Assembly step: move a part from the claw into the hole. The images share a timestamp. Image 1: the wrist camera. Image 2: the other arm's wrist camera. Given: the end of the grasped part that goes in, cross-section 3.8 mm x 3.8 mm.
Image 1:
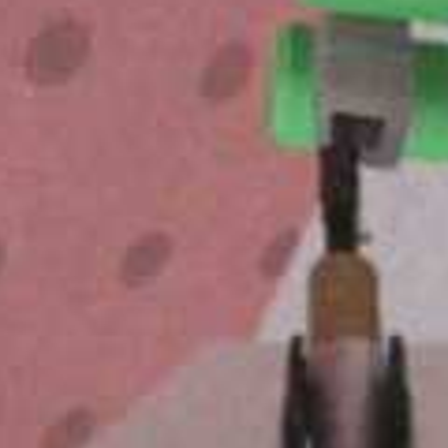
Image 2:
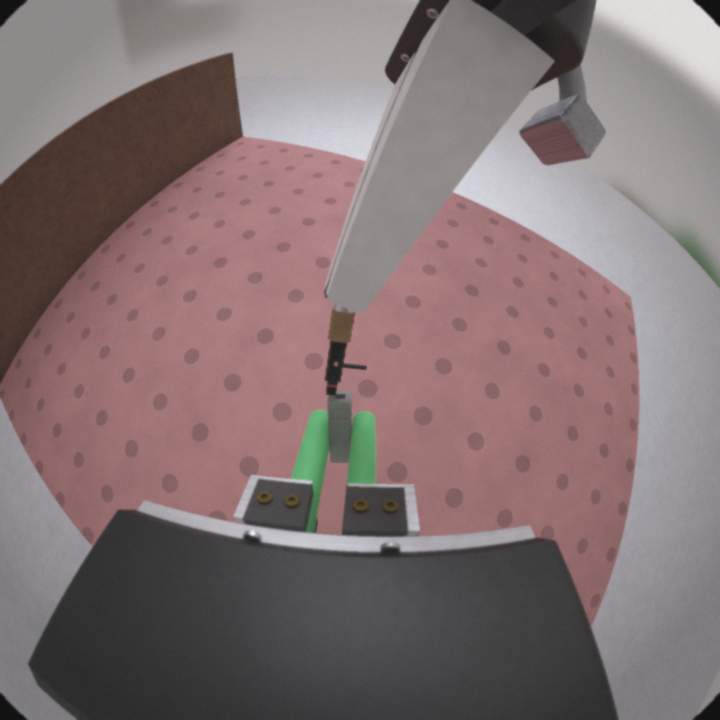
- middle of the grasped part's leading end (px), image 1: [338, 161]
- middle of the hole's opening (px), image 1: [361, 131]
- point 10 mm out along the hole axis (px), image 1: [361, 200]
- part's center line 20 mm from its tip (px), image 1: [342, 280]
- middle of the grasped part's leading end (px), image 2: [330, 393]
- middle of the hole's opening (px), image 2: [340, 396]
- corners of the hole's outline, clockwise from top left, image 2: [335, 393], [345, 394], [345, 399], [334, 398]
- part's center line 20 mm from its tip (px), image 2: [338, 344]
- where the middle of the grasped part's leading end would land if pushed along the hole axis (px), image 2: [330, 394]
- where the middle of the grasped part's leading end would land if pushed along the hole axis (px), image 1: [338, 158]
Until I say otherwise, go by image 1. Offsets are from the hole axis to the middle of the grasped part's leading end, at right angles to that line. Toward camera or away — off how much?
3 mm away from the camera.
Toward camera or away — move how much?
3 mm toward the camera.
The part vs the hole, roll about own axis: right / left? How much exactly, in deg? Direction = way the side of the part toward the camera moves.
11° left
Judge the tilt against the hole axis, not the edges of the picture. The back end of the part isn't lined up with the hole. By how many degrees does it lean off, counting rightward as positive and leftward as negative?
+2°
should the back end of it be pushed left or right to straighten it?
left
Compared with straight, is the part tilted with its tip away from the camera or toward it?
It's tilted with its tip away from the camera.
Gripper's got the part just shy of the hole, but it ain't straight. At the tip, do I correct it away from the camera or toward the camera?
Toward
